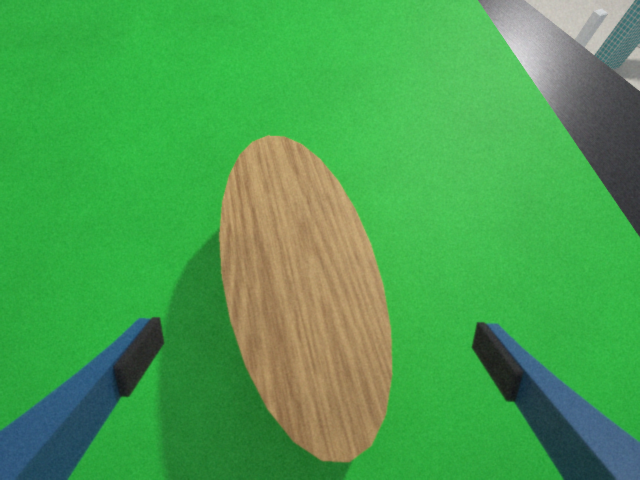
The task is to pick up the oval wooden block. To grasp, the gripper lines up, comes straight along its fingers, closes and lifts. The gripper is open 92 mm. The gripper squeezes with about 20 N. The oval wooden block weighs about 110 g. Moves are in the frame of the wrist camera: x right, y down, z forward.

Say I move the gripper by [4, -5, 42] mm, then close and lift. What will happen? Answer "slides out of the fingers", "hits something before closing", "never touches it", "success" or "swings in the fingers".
success

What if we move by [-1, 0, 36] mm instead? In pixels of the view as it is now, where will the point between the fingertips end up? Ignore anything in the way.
[316, 308]

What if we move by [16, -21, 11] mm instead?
[368, 258]

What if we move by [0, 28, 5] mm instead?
[319, 417]

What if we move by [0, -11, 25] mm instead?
[319, 284]

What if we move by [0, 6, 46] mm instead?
[319, 316]

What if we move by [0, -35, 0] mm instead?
[318, 215]

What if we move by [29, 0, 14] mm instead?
[405, 320]

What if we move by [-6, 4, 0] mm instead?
[299, 344]
